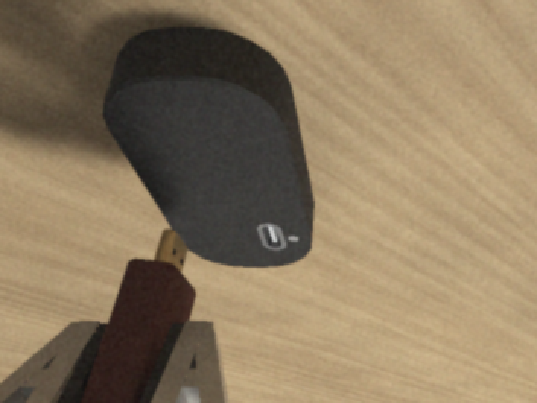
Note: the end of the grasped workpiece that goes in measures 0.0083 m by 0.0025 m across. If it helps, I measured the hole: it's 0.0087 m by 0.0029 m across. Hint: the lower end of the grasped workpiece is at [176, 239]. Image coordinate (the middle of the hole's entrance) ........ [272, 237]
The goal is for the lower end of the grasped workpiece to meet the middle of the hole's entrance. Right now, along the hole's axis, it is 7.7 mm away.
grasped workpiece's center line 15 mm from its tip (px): [151, 320]
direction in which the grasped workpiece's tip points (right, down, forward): [0.12, -0.90, 0.41]
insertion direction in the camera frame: [0.00, -0.89, 0.46]
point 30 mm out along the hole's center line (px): [256, 384]
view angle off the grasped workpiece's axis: 68 deg
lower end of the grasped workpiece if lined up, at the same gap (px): [268, 271]
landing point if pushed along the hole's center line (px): [183, 201]

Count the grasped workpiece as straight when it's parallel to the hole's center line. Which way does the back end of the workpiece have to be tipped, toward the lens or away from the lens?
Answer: Toward the lens

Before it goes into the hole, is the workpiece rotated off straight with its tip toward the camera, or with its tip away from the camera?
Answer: It's rotated with its tip toward the camera.

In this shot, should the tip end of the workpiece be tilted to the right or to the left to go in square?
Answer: It should be tilted to the left.

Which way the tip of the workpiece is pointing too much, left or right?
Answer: It points too much to the right.

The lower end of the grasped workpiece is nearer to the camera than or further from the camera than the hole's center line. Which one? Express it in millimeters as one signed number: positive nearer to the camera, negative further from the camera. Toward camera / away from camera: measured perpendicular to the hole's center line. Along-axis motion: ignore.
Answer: 8.0

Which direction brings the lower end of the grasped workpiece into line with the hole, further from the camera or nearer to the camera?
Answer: further
